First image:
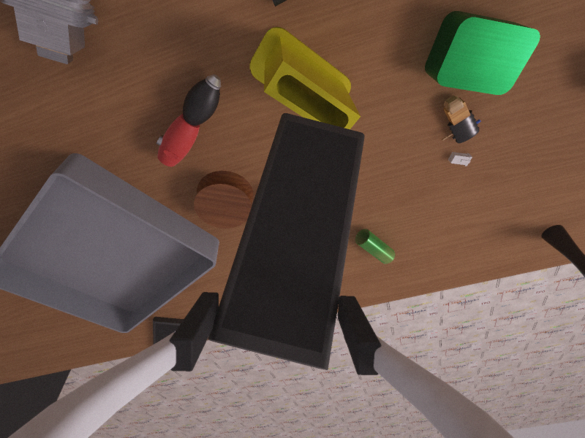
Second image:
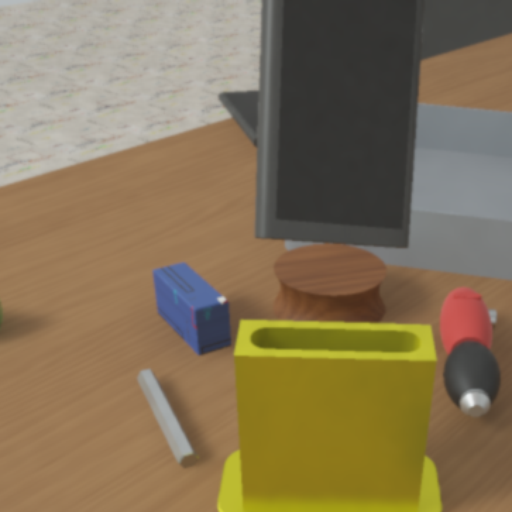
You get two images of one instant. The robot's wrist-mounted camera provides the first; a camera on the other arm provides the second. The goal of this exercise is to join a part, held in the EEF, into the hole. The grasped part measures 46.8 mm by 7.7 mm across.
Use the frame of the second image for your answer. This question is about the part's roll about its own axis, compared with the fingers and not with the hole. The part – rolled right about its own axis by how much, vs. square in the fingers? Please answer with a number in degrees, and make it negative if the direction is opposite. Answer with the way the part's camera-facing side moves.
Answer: -5
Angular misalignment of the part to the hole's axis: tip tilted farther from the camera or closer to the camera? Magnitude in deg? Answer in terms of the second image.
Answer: Closer, 26 degrees
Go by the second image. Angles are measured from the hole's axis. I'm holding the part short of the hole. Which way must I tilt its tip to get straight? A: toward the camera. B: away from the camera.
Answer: B
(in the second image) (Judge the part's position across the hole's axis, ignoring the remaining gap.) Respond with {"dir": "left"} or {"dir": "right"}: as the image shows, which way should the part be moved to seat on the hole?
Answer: {"dir": "right"}
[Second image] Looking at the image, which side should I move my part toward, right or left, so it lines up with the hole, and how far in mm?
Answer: Right, 1.3 mm
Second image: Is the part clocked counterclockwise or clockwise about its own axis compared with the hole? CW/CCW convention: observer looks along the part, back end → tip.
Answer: Counterclockwise
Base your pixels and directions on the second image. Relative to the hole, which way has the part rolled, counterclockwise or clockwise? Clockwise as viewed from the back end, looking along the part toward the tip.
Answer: Counterclockwise
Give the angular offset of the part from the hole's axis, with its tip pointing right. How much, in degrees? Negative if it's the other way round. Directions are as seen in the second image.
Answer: -1
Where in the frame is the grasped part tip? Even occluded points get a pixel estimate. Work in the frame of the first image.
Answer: (322, 127)
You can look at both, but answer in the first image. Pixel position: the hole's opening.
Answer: (314, 104)
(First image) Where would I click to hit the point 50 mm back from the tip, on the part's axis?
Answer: (304, 204)
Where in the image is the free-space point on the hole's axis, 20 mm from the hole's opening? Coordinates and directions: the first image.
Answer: (317, 118)
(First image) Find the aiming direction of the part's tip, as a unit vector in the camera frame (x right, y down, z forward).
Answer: [0.22, -0.86, 0.46]
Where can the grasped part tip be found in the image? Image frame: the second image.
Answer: (334, 243)
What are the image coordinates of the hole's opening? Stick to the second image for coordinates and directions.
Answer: (335, 339)
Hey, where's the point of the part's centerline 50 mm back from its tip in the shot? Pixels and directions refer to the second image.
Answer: (343, 52)
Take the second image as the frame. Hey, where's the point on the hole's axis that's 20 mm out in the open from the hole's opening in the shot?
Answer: (337, 280)
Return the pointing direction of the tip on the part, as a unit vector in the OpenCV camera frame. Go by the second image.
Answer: [-0.05, 0.98, 0.19]
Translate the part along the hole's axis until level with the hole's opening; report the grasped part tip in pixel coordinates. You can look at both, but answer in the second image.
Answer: (331, 340)
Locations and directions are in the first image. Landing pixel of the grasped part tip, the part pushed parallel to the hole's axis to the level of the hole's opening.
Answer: (316, 105)
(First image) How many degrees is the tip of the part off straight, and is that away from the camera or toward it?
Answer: 16°, toward the camera
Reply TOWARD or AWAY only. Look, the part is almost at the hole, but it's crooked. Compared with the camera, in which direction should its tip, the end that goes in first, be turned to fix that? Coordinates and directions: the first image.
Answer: AWAY
